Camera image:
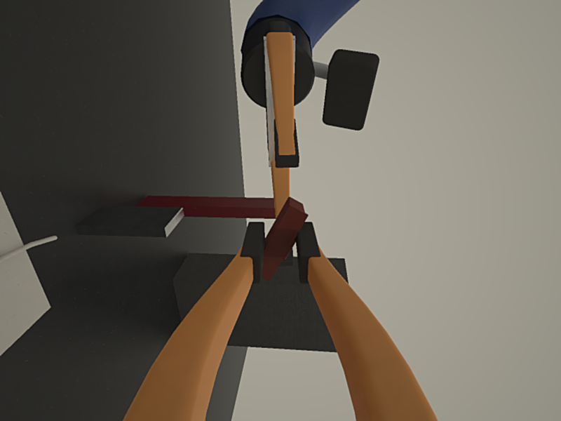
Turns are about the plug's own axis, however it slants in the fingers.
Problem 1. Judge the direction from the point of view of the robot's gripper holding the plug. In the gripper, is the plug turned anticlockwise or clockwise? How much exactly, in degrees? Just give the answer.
Clockwise, 28.8°
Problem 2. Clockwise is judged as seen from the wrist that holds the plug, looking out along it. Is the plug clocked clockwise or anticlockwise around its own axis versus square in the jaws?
Clockwise
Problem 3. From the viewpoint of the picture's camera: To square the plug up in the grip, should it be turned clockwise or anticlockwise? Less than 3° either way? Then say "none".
Anticlockwise
